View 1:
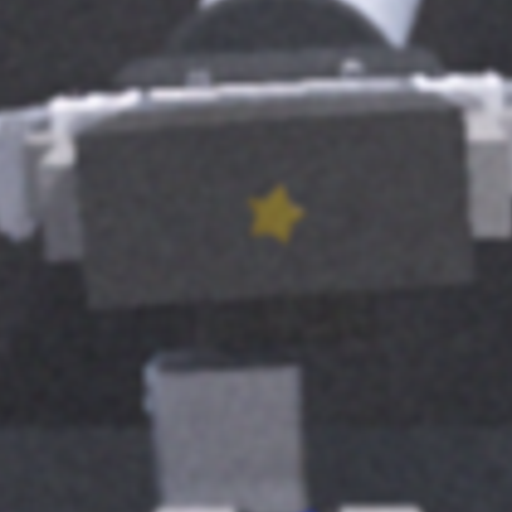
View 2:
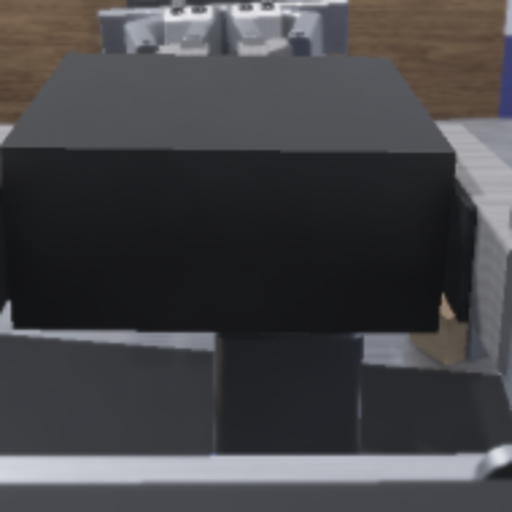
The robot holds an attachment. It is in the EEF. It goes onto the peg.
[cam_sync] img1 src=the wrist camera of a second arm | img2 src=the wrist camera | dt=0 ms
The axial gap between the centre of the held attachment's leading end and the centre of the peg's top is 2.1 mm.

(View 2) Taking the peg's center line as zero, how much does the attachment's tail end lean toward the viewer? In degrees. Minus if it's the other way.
2
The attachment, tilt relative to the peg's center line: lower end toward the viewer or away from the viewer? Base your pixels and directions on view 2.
Away
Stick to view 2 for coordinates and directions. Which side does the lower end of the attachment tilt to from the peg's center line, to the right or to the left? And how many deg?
Left, 1°
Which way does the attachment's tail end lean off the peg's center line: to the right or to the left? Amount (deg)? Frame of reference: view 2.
Right, 1°
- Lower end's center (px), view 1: (286, 334)
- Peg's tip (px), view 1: (222, 352)
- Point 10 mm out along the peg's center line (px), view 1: (218, 295)
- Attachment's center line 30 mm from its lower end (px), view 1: (273, 157)
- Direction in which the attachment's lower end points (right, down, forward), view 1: [0.07, 0.95, 0.31]
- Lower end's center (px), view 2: (224, 310)
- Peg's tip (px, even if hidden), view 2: (288, 315)
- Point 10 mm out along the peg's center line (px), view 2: (289, 261)
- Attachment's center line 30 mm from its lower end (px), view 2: (227, 143)
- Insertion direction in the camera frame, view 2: [0.00, 0.97, 0.26]
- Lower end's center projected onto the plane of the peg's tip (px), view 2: (224, 321)
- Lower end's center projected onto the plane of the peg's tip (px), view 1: (287, 346)
